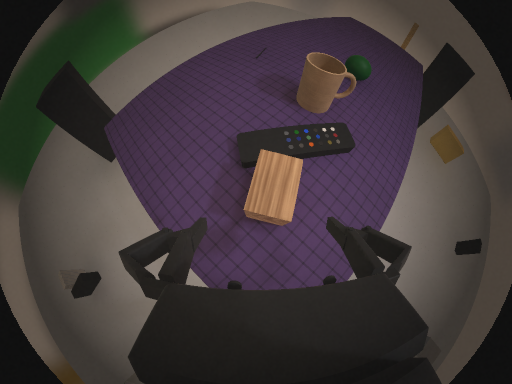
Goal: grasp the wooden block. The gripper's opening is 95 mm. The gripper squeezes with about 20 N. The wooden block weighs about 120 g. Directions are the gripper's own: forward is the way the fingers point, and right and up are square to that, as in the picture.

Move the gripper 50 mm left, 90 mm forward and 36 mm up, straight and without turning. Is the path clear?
No

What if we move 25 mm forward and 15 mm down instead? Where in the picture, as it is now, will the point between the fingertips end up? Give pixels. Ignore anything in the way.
[266, 227]

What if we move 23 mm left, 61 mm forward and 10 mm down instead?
[243, 209]

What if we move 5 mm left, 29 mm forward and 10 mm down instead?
[260, 220]

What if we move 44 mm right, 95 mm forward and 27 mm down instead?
[295, 211]

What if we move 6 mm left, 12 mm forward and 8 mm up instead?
[260, 208]

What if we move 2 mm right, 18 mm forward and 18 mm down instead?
[268, 233]

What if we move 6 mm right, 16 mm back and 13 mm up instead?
[280, 216]

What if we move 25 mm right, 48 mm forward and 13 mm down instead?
[288, 215]
